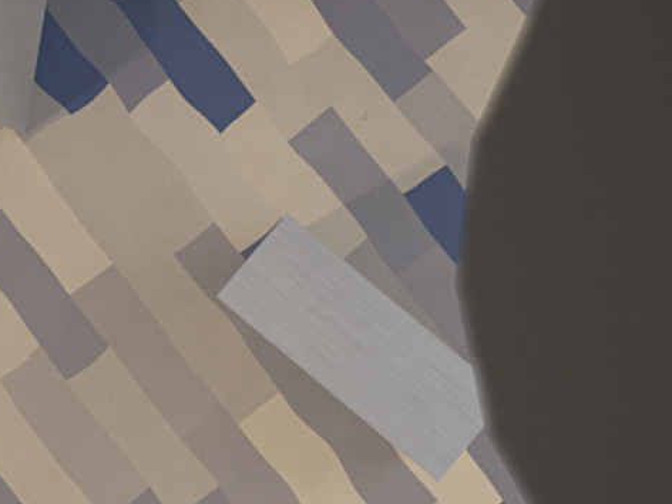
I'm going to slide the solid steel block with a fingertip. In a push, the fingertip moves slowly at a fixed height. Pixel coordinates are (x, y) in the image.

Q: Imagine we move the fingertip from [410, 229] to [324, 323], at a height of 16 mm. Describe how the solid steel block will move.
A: It slides, and turns counterclockwise by about 30° (seen from above).
